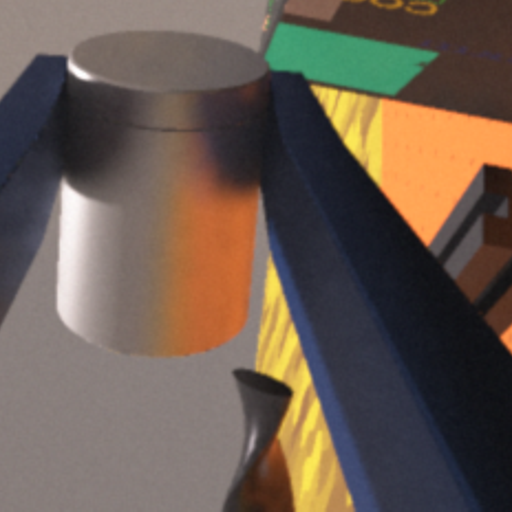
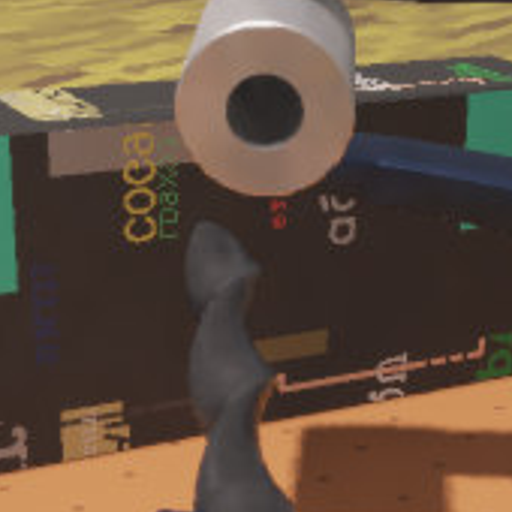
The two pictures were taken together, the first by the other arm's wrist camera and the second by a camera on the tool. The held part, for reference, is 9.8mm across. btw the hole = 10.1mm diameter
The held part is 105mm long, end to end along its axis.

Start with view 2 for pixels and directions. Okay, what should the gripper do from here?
Swing the held part's back end 7 deg left, pivoting on its leading end. Shift the held part 1.9 mm right and 14.9 mm towards the camera. Then slide it straight in.
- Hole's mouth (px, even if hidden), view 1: [152, 306]
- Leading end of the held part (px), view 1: [262, 382]
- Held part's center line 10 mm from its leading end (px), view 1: [260, 456]
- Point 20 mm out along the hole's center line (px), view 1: [142, 449]
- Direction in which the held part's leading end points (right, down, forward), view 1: [0.02, -0.99, -0.11]
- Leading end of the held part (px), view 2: [223, 250]
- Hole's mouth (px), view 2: [264, 112]
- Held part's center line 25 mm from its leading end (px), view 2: [231, 348]
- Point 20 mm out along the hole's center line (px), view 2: [255, 165]
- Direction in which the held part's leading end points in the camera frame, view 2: [-0.08, -0.54, 0.84]
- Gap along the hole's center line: 11.7 mm
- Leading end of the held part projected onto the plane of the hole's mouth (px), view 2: [230, 215]
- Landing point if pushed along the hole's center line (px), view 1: [270, 299]

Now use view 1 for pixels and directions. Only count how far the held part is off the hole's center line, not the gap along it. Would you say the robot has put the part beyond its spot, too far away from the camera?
Yes

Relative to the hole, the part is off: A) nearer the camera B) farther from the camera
B
